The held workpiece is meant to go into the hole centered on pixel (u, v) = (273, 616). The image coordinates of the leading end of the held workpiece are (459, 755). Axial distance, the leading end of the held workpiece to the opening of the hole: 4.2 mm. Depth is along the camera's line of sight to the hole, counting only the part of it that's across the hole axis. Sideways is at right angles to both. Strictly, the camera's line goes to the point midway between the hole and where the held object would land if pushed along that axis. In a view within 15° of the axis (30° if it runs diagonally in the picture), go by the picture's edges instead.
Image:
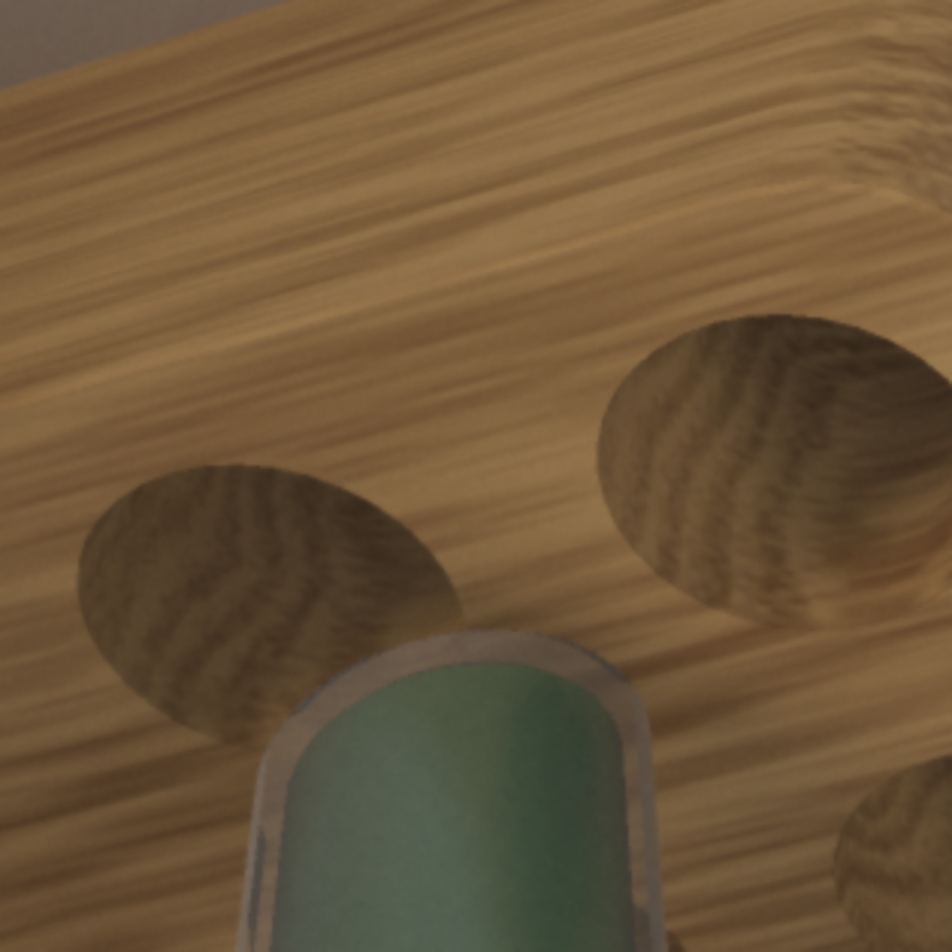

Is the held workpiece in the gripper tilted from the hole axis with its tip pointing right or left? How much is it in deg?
left, 18°
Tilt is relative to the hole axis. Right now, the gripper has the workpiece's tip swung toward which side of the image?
Left
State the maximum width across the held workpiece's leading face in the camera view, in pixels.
358 px
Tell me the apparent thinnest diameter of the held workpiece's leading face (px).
235 px
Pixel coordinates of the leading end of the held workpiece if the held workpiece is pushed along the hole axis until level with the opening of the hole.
(486, 694)
